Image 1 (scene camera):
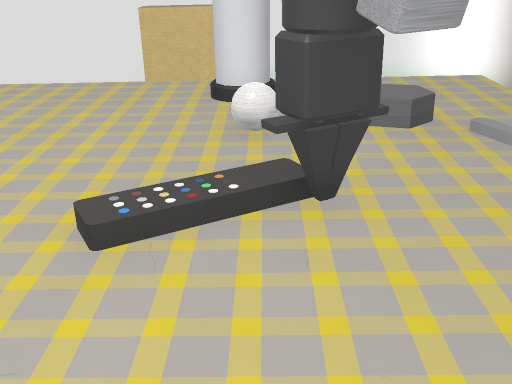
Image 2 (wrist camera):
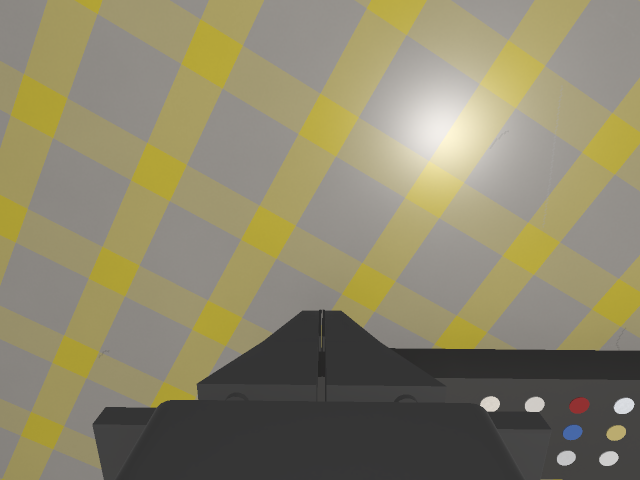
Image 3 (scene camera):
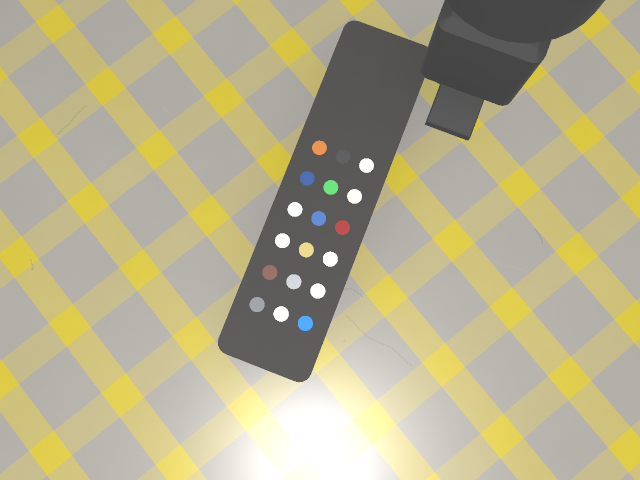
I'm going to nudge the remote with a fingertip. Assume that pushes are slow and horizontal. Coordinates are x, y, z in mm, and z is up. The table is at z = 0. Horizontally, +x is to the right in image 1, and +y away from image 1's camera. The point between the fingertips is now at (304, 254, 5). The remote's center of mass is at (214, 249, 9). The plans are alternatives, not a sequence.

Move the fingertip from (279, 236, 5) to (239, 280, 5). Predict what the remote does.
It slides, and turns counterclockwise by about 25° (seen from above).

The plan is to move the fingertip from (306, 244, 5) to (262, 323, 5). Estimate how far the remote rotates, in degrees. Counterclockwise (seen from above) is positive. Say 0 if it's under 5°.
34

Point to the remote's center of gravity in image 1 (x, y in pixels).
(201, 198)
